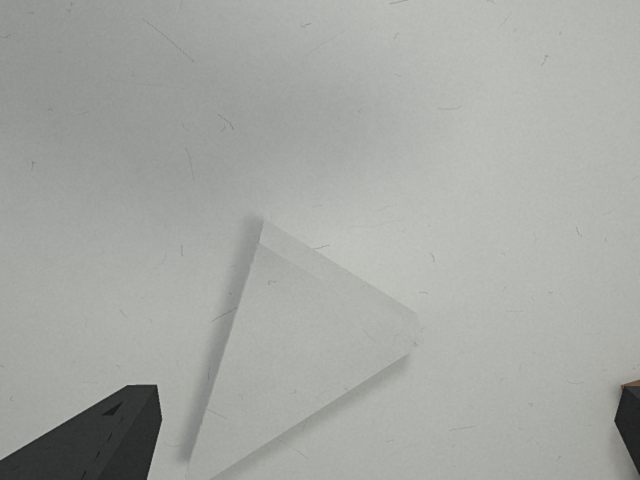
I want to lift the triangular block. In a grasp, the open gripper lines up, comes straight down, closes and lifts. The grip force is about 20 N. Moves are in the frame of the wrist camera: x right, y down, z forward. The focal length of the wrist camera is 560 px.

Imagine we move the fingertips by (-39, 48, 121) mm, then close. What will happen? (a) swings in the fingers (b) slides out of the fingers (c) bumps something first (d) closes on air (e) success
d

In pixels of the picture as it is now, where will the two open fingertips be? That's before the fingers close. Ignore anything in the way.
(146, 438) and (331, 439)
